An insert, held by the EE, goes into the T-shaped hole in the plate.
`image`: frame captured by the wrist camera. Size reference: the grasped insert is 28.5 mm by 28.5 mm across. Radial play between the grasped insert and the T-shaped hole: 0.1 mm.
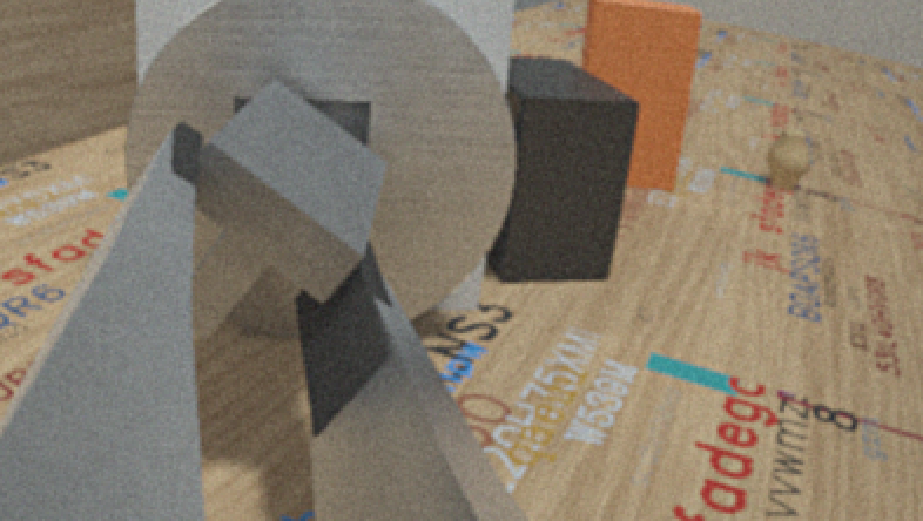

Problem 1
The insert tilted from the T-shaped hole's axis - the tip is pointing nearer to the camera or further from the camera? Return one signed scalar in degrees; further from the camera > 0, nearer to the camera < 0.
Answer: +1
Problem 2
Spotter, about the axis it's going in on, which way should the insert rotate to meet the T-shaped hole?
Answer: Counterclockwise
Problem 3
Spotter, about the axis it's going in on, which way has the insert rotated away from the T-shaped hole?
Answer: Clockwise
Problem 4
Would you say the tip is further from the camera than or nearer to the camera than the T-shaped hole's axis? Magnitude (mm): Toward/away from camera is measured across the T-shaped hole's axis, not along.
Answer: Further, 0.2 mm
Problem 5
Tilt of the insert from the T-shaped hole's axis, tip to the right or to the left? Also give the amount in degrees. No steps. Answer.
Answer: Right, 9°
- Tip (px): (290, 172)
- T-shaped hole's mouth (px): (300, 163)
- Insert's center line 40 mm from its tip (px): (245, 247)
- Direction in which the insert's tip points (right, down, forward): [0.19, -0.34, 0.92]
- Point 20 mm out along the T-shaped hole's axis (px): (298, 198)
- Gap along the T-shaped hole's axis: 5.3 mm
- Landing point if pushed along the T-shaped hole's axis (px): (291, 163)
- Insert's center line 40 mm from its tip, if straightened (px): (282, 255)
